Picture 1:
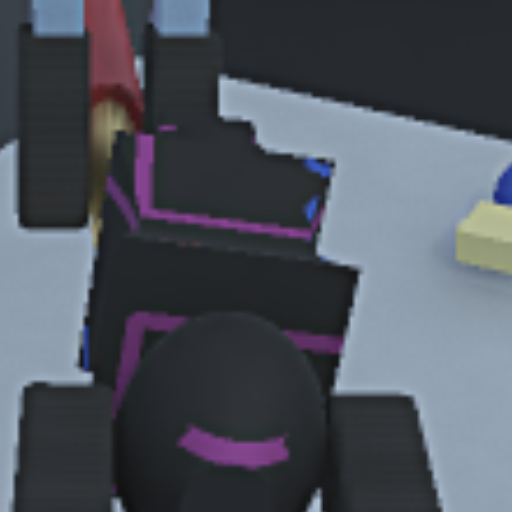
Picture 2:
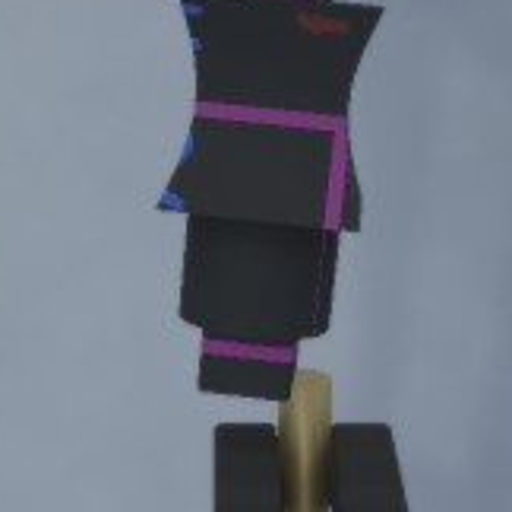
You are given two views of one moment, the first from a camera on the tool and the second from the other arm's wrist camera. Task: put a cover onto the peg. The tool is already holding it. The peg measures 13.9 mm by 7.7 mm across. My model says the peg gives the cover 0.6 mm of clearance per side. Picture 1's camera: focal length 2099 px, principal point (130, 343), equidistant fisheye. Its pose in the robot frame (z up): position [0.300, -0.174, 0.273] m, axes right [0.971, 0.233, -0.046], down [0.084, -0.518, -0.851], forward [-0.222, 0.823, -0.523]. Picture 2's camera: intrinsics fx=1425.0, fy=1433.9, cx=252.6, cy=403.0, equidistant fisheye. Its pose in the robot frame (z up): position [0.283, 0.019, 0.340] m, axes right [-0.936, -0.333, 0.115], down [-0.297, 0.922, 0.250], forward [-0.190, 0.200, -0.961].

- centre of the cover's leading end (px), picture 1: (195, 180)
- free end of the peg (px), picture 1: (124, 239)
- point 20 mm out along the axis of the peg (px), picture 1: (139, 320)
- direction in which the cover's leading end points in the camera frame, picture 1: [-0.01, -0.48, 0.88]
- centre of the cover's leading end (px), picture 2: (248, 378)
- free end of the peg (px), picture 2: (305, 378)
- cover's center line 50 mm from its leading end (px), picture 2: (286, 8)
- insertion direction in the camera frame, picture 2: [-0.01, 0.97, 0.24]
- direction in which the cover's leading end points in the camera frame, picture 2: [-0.10, 0.95, 0.29]
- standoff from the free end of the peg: 2.1 mm
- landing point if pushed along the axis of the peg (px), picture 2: (248, 393)
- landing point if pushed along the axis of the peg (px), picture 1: (193, 173)
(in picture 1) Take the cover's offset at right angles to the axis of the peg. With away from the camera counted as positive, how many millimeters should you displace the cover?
7.3 mm
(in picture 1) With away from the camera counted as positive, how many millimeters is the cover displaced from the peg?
-7.3 mm
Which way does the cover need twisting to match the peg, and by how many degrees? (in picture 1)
Counterclockwise, 6.3°
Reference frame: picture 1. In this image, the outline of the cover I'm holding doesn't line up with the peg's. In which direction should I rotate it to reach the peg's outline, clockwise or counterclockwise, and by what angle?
Counterclockwise, 6.3°.
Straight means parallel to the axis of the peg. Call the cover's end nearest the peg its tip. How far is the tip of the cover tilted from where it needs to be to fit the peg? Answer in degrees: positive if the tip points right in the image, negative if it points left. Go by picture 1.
+4.0°
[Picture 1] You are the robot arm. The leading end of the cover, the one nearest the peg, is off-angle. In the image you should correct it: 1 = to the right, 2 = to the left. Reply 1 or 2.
2
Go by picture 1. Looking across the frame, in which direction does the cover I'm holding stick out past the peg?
To the right.
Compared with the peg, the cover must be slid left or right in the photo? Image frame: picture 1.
Left
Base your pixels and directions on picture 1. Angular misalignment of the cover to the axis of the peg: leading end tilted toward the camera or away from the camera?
away
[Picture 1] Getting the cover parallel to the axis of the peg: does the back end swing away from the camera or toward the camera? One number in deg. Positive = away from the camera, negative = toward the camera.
4.2
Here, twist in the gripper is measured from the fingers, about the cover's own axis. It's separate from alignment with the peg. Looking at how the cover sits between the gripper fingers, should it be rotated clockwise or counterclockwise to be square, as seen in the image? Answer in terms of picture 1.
Counterclockwise
